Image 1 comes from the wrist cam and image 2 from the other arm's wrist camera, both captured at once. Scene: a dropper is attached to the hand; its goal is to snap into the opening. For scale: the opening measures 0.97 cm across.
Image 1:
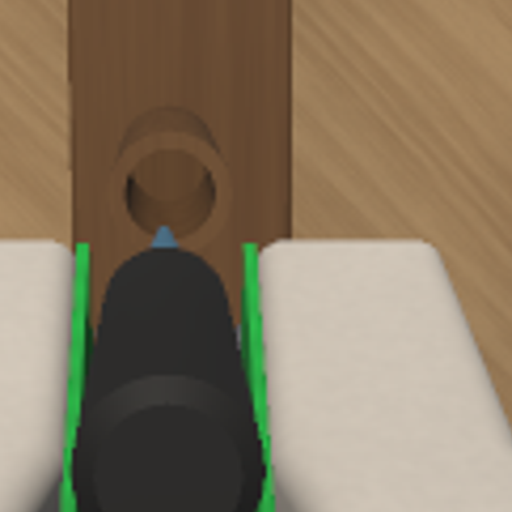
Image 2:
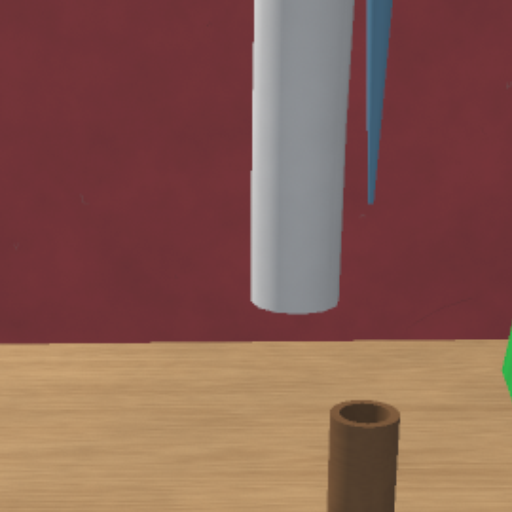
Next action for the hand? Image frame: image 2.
It's lined up and straight, so push it straight in.
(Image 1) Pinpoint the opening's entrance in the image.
(170,194)
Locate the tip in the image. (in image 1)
(164,232)
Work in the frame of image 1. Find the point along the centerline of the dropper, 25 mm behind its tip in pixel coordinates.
(164,269)
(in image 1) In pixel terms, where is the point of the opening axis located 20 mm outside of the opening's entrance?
(171,213)
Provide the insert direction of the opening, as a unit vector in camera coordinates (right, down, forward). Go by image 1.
[0.00, -0.23, 0.97]
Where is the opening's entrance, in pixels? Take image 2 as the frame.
(364,413)
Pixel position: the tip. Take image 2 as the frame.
(370,203)
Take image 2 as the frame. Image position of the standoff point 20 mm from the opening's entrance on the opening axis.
(369,312)
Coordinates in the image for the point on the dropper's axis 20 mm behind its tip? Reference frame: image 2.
(376,83)
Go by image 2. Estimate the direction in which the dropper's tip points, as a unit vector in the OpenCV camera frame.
[0.00, 0.93, 0.36]
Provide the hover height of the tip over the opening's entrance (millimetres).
40.0
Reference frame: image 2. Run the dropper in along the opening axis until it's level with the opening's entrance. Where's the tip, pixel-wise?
(361,413)
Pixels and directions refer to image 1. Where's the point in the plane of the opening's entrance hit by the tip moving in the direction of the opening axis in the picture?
(163,191)
